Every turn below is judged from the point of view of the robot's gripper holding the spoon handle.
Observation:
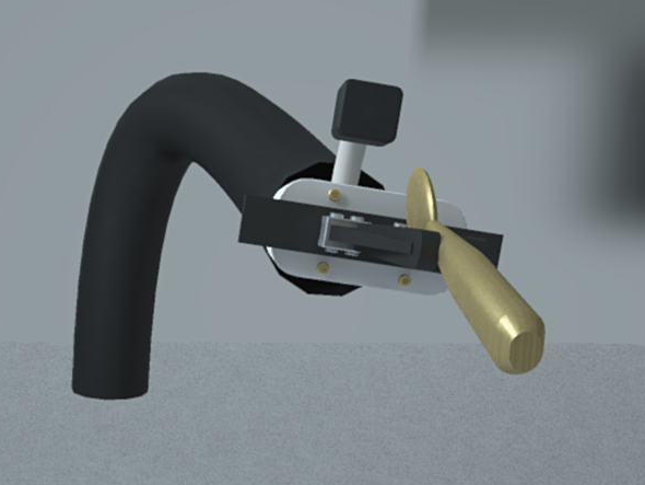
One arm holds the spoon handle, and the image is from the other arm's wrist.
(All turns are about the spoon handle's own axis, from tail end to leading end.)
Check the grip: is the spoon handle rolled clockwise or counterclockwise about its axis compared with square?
clockwise
